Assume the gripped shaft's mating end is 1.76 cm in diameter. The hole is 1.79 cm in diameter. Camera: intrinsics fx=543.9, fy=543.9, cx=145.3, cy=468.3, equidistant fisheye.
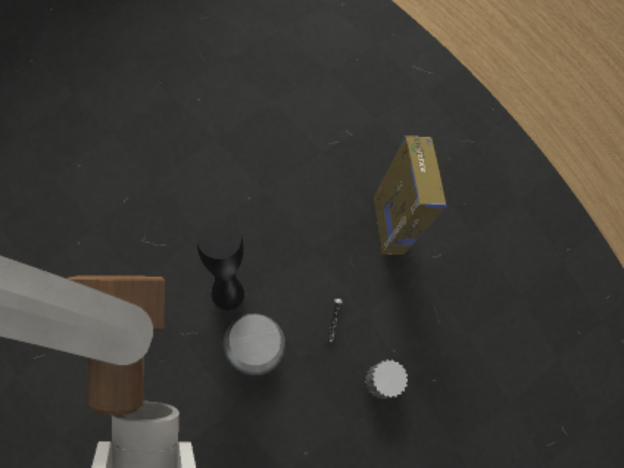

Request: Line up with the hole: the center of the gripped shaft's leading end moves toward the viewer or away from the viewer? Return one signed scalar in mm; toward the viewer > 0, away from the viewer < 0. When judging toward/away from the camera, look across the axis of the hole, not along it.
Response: -2.3
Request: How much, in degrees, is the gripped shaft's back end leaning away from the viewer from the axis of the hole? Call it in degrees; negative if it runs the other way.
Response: 2
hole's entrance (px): (145, 410)
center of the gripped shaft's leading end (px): (115, 409)
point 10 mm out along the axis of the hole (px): (145, 381)
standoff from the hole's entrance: 1.2 mm
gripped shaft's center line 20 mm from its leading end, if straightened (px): (115, 348)
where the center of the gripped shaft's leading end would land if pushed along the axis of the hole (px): (115, 413)
